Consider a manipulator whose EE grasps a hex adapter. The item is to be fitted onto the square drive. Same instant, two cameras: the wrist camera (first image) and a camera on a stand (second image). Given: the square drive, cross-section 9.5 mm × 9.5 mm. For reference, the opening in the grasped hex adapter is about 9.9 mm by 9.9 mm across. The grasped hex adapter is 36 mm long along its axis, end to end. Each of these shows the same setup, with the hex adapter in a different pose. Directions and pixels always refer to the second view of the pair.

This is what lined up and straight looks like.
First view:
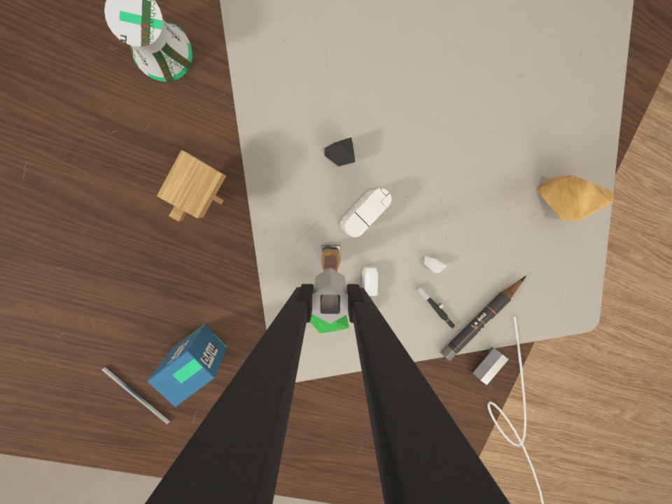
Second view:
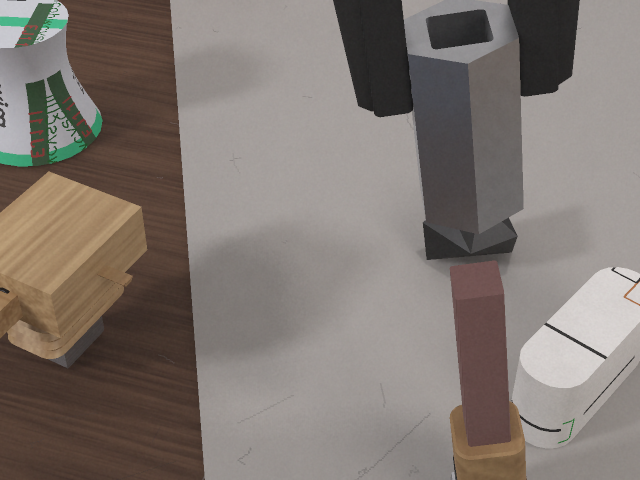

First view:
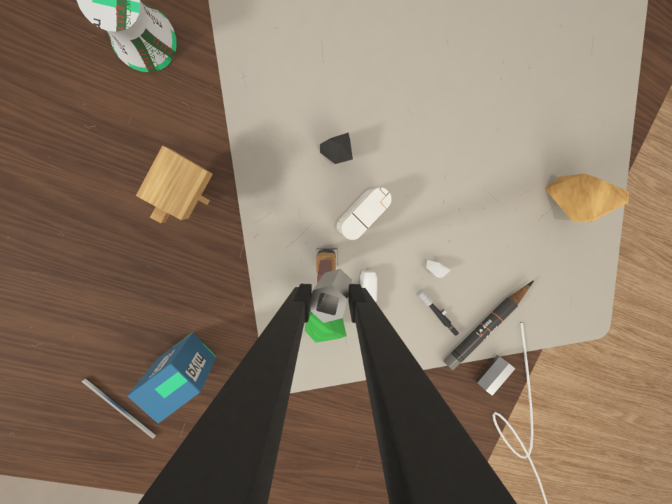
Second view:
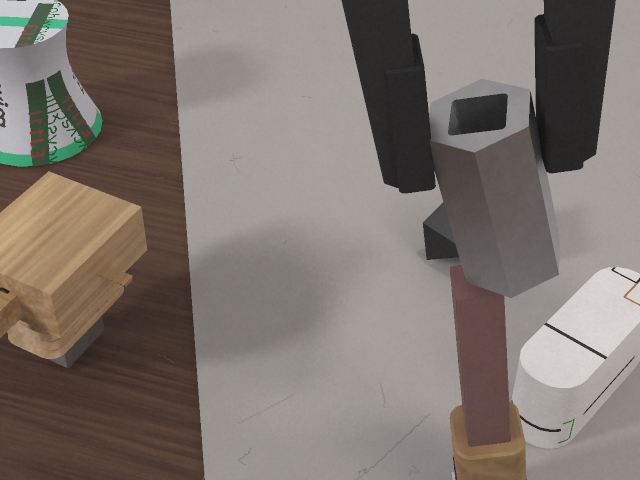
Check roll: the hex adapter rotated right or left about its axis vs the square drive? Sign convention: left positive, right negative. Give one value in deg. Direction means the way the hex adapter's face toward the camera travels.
+12
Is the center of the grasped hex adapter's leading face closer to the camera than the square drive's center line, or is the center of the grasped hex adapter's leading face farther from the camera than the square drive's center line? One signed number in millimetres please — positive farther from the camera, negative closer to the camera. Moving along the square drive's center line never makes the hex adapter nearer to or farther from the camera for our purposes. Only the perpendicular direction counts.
+1
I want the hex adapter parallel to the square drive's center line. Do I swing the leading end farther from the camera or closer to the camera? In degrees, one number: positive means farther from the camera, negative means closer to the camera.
-1

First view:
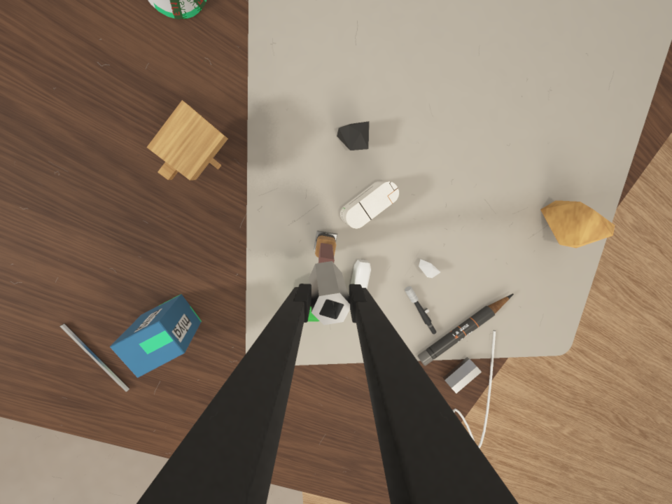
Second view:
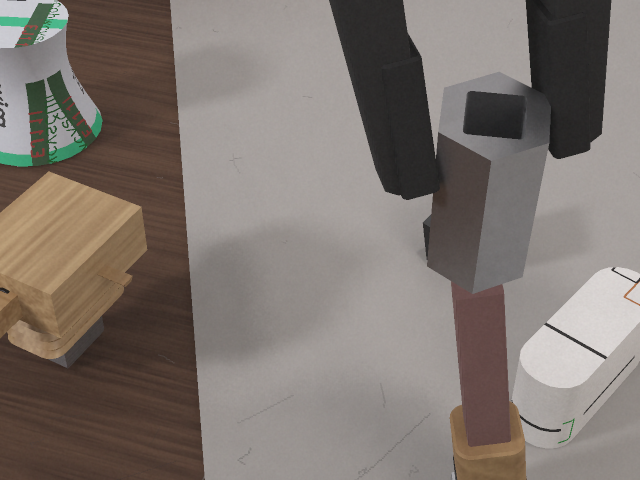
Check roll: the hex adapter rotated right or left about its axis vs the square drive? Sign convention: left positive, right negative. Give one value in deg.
+12
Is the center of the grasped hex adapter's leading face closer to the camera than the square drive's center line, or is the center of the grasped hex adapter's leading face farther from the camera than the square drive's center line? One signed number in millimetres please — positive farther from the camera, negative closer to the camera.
-3
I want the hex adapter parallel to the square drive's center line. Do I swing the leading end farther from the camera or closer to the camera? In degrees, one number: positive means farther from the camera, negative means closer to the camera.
-9

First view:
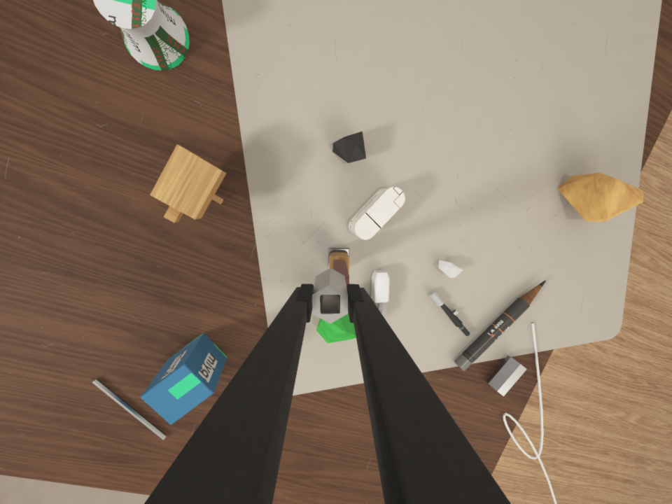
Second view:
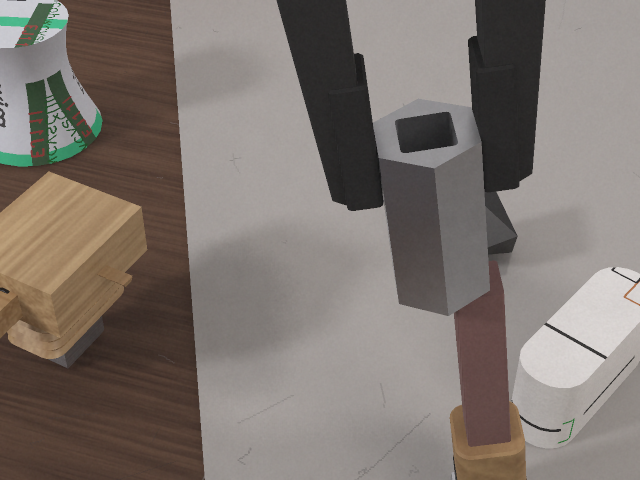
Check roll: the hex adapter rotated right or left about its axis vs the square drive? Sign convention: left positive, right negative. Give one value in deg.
-2
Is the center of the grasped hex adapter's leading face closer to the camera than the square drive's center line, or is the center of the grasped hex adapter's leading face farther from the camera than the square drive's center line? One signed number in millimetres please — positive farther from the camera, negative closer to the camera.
-1
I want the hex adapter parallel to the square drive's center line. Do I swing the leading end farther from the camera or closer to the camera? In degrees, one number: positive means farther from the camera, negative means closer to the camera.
0

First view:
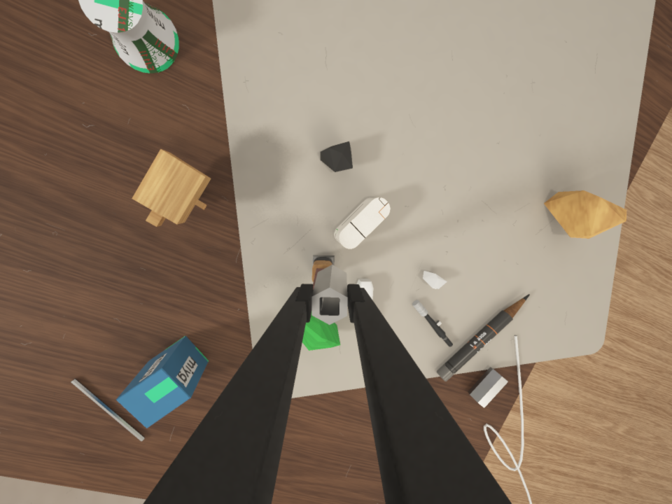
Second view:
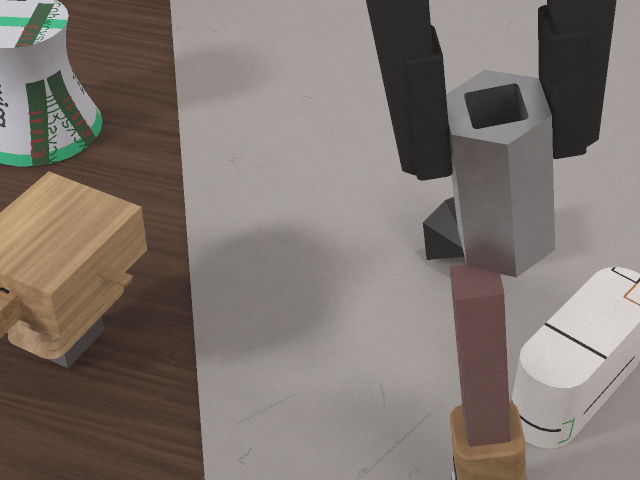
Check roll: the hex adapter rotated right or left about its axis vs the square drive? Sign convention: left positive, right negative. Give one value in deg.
-2
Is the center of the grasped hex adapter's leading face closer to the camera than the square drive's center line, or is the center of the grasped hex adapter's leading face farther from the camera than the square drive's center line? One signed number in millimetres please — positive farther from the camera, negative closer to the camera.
+10
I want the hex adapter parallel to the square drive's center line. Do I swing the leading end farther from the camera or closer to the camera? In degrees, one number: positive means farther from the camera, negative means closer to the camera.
-6
